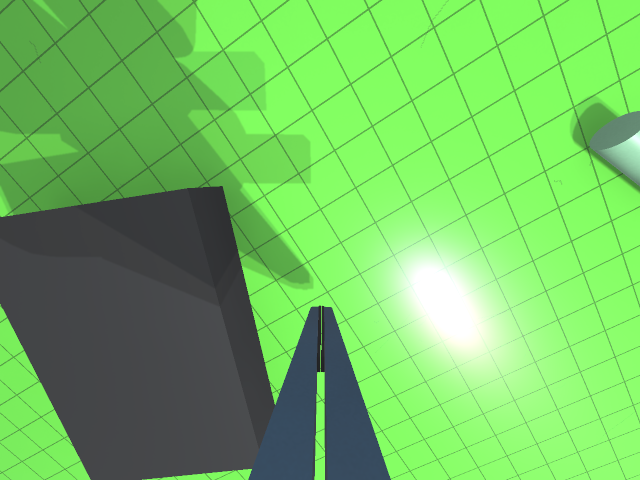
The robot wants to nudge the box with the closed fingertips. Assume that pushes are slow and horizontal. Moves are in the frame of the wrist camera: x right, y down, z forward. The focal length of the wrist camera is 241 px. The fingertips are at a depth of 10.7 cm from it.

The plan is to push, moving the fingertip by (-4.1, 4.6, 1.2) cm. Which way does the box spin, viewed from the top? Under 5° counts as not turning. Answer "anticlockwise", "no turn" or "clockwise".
clockwise

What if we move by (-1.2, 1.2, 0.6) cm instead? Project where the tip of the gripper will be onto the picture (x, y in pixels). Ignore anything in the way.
(295, 333)

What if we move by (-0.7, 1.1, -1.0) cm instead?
(304, 345)
